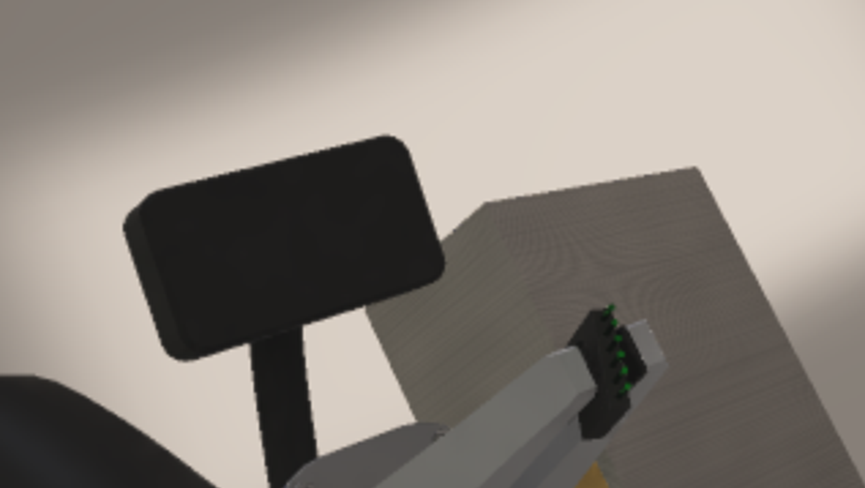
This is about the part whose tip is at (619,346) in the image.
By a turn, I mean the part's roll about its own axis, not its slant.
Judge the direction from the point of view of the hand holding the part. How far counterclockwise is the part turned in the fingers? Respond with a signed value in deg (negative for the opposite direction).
15

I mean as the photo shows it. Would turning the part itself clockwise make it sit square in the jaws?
No
